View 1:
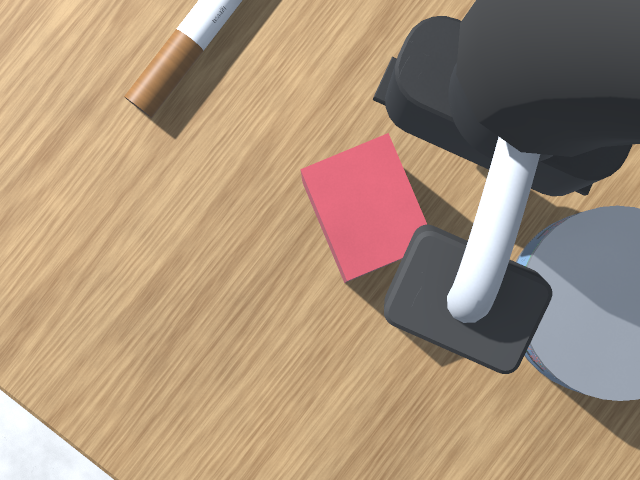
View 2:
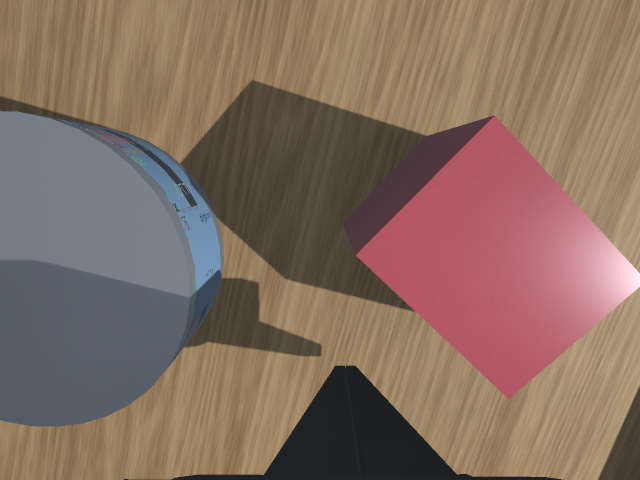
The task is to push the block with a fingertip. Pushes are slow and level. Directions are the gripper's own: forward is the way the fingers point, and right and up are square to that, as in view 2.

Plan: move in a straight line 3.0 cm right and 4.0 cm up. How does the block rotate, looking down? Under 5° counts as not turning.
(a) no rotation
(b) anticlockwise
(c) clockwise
b

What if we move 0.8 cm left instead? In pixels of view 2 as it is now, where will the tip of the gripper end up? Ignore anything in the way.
(323, 370)

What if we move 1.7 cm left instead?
(297, 370)

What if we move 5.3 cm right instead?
(496, 372)
